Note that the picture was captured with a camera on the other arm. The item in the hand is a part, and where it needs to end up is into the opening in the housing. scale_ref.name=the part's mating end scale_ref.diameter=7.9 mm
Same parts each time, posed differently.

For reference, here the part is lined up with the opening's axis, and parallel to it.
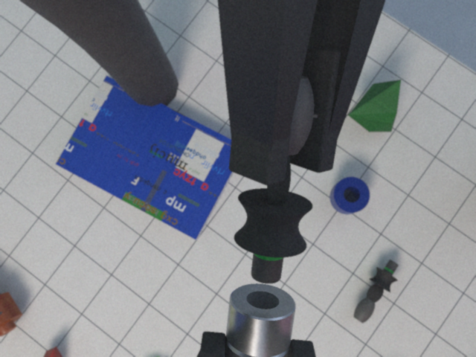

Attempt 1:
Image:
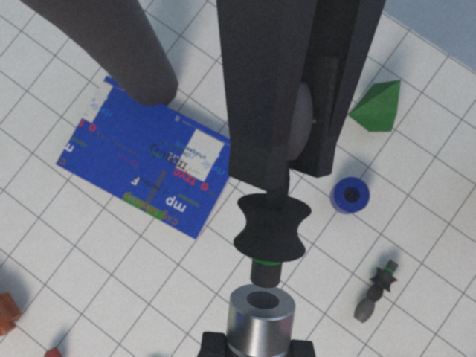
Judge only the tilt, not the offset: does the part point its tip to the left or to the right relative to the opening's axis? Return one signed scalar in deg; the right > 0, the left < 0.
0
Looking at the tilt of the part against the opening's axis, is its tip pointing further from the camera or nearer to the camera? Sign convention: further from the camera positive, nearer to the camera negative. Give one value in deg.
0
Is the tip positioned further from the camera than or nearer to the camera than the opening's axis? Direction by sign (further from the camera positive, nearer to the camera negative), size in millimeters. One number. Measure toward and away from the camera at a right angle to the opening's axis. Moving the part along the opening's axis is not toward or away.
0.1
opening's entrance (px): [262, 299]
